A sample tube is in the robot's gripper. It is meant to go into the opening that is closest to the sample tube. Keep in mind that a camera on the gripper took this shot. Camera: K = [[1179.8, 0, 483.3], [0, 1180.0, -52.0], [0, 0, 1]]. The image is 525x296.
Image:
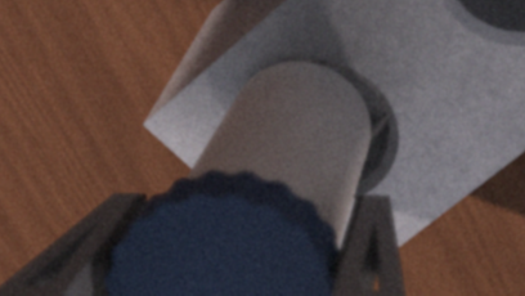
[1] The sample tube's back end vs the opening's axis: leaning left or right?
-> left

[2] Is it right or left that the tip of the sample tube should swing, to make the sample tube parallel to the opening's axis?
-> left

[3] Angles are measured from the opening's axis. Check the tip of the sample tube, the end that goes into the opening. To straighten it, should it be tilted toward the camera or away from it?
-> Toward the camera

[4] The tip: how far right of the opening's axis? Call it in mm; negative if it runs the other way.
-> -3.1

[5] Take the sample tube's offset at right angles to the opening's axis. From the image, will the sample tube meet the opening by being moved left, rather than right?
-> No

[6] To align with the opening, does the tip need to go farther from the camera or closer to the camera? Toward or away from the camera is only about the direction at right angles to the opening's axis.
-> farther

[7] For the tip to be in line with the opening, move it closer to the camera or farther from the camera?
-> farther

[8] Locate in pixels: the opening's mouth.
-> (316, 134)

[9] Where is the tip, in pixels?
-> (301, 125)

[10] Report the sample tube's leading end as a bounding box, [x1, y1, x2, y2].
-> [239, 66, 364, 182]

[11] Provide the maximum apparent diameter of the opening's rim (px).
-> 146

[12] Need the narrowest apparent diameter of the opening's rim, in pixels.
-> 126

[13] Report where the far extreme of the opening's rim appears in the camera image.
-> (295, 193)

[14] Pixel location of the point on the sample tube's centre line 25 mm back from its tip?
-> (274, 185)

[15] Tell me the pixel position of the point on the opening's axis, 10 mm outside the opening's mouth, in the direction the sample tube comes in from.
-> (307, 161)

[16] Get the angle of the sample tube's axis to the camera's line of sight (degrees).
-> 26

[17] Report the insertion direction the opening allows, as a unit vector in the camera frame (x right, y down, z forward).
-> [0.03, -0.36, 0.93]

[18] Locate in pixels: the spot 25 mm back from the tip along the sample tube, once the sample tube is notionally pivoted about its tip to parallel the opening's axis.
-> (276, 197)

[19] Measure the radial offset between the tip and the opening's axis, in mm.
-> 3.6
